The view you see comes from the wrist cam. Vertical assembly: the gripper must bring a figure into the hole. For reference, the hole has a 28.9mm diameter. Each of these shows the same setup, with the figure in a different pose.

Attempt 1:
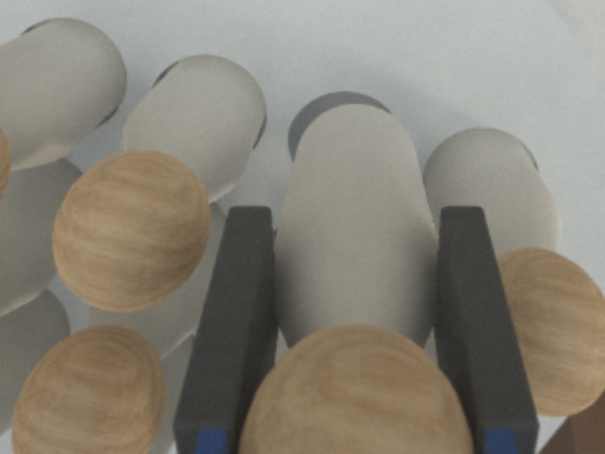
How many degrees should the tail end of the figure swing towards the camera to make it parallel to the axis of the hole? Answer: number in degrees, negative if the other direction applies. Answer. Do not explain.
-3
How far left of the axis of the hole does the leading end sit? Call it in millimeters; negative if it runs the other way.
-3
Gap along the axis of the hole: 12 mm

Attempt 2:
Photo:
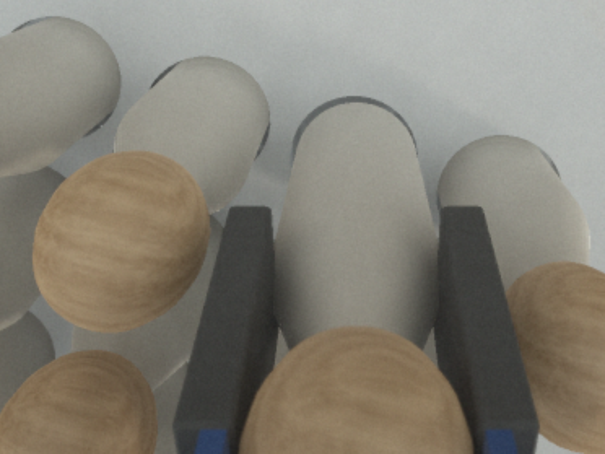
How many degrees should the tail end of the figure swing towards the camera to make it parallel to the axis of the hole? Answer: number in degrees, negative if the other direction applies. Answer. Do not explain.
0
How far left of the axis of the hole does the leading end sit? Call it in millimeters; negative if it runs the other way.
0
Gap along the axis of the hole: 3 mm

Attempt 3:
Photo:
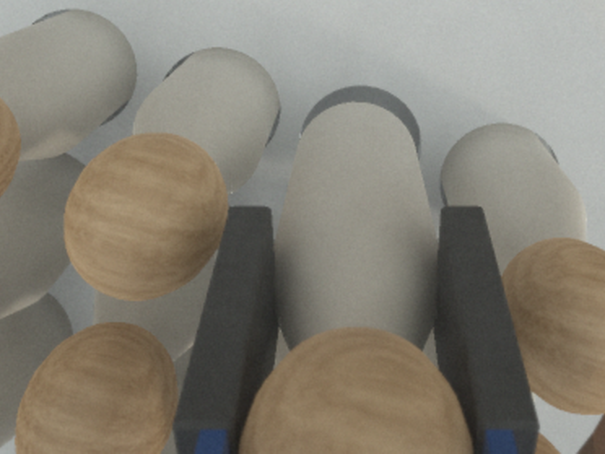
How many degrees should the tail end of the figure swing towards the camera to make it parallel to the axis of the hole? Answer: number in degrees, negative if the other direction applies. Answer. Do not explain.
0
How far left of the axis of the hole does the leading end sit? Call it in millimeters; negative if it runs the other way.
1
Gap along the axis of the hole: 8 mm

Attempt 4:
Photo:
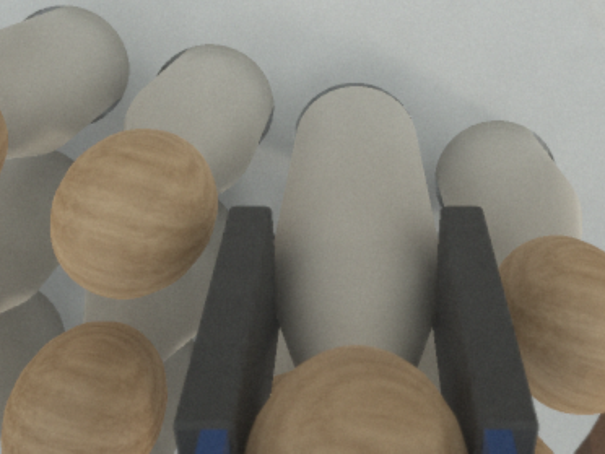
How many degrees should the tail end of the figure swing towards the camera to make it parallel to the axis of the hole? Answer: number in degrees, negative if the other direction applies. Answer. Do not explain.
6
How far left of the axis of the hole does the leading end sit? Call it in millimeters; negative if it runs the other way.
0
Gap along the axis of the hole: 7 mm

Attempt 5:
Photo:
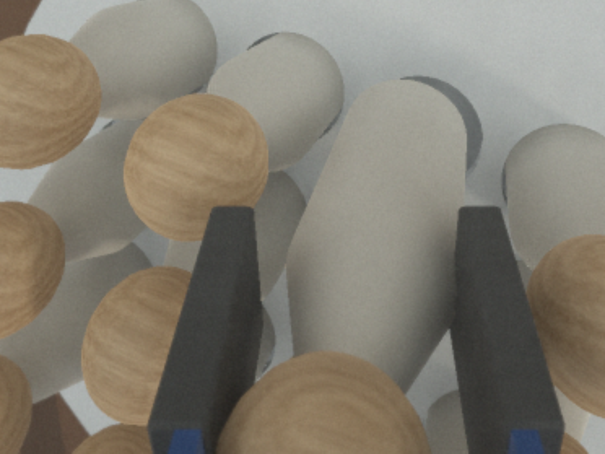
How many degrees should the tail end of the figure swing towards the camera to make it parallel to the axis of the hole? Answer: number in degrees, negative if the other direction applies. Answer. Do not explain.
9
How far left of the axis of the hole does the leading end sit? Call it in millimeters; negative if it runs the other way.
3
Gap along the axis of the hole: 12 mm
